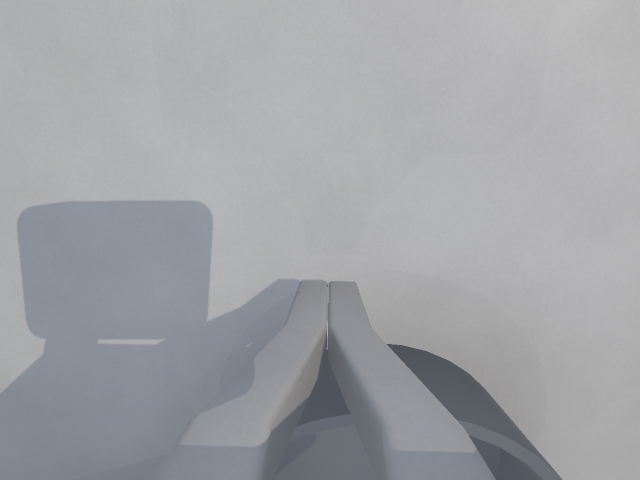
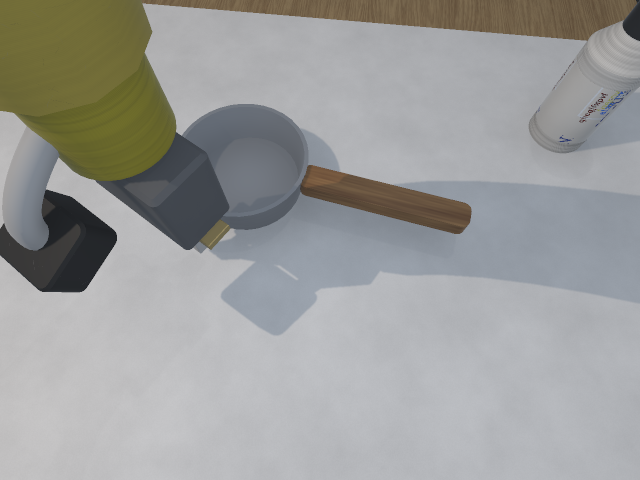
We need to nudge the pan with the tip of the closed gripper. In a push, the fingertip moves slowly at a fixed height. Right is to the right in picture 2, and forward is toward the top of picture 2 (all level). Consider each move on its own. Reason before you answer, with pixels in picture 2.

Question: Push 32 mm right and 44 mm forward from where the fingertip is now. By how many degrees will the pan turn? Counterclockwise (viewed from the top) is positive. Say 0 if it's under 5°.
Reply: Center of mass: [261, 176]
Path: [198, 244] to [242, 196]
Looking along the push, its line passes 3 mm right of the center of mass.
That leaves almost no lever to turn it.
Answer: 0

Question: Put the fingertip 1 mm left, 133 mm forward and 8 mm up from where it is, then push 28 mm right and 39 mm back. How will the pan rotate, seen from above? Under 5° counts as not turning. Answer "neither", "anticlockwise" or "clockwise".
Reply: Center of mass: [261, 176]
Path: [212, 107] to [239, 142]
The line of the push goes through the center of mass.
That leaves almost no lever to turn it.
Answer: neither

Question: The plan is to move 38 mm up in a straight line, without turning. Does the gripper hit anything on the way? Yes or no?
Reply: Path of the gripper's tip: [198, 244] to [183, 223]
Height above the table: 19 mm to 57 mm
Nothing is in the way.
Answer: No

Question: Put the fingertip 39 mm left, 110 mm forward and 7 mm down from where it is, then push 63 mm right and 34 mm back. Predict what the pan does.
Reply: Center of mass: [261, 176]
Path: [172, 138] to [237, 169]
Looking along the push, its line passes 3 mm right of the center of mass.
That leaves almost no lever to turn it.
Answer: It slides along with almost no turn.

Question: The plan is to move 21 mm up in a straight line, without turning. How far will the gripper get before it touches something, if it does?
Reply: Path of the gripper's tip: [198, 244] to [190, 233]
Height above the table: 19 mm to 40 mm
Nothing is in the way.
Answer: All the way
